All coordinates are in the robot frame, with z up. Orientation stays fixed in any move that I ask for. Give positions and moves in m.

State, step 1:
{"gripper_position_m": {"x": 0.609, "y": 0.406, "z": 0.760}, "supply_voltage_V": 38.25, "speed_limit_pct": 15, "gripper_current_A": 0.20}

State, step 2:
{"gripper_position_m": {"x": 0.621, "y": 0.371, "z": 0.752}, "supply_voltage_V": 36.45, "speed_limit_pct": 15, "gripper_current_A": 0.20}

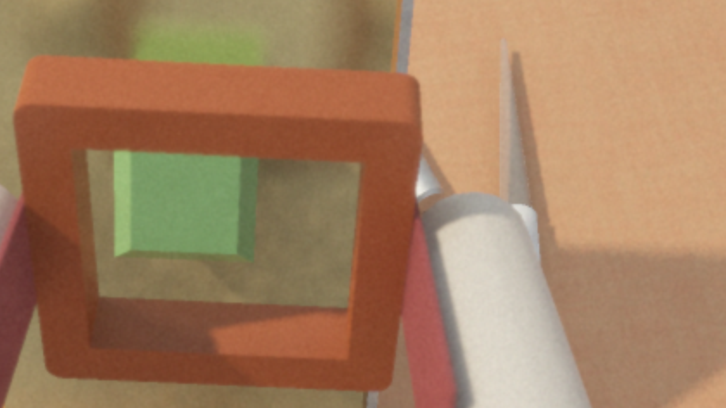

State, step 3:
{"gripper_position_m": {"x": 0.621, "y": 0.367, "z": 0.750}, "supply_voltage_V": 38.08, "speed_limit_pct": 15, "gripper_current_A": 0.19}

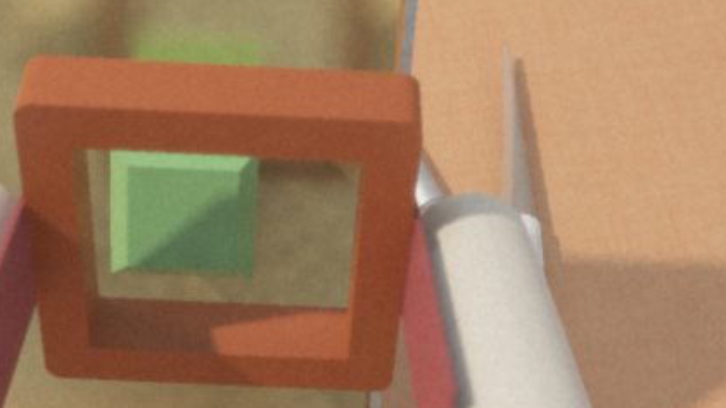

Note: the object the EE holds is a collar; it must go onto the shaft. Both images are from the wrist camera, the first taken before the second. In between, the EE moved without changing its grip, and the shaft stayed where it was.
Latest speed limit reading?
15%
